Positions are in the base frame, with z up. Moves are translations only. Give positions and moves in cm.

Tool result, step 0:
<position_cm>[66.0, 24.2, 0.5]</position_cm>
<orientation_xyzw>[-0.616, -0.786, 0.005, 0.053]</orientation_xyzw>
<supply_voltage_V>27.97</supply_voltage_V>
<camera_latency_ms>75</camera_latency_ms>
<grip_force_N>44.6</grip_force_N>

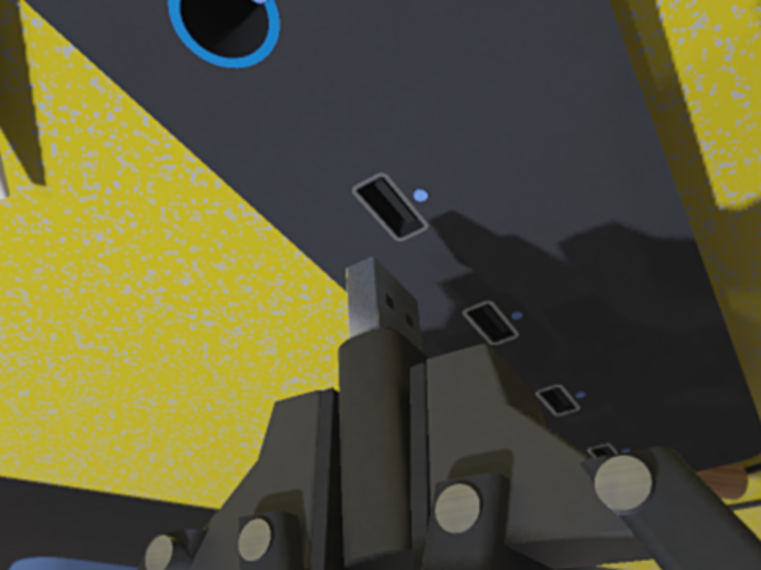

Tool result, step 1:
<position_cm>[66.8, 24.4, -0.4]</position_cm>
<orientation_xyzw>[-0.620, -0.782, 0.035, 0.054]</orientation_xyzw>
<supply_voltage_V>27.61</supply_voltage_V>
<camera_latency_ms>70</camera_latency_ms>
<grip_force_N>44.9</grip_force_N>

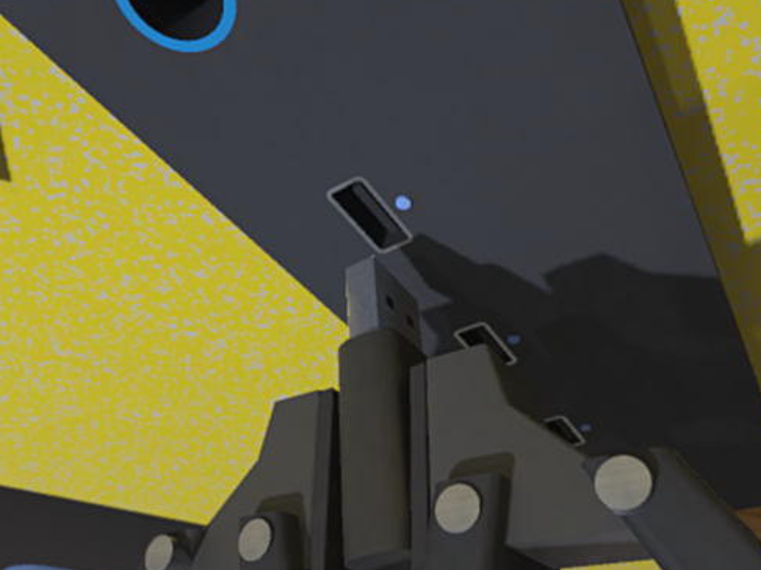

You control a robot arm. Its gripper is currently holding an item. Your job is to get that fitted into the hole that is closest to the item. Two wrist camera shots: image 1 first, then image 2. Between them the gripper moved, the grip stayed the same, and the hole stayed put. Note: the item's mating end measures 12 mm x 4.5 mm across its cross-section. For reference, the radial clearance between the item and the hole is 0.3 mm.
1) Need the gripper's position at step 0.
[66.0, 24.2, 0.5]
